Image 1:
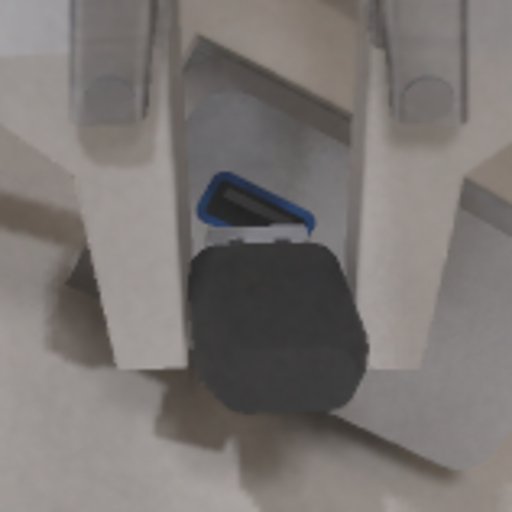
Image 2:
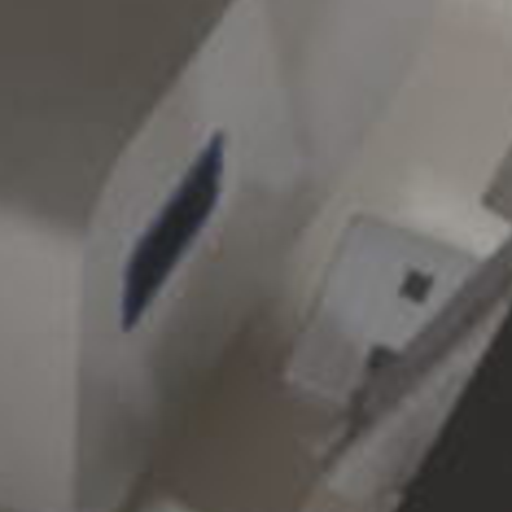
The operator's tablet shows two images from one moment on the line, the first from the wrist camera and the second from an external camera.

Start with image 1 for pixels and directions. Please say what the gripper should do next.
Twist the grasped USB drive 30° clockwise, as seen from its tail end. Move the grasped USB drive 1 mm to the right and 1 mm away from the viewer. Then guide it straight in.
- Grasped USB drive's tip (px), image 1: (255, 243)
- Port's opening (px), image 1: (256, 216)
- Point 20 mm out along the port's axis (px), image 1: (275, 271)
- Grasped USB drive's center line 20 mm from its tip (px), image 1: (269, 303)
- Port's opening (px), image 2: (173, 230)
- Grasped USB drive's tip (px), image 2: (323, 302)
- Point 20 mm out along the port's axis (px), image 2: (457, 332)
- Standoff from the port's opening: 11 mm
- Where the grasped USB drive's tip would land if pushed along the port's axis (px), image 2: (164, 245)
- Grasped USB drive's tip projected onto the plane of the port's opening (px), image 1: (246, 213)

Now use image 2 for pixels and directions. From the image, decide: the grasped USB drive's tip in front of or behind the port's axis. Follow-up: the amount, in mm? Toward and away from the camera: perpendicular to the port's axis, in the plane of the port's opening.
1 mm in front

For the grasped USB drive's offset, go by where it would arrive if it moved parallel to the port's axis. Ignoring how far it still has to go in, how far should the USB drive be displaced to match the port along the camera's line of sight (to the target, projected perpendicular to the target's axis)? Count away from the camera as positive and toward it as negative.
+1 mm
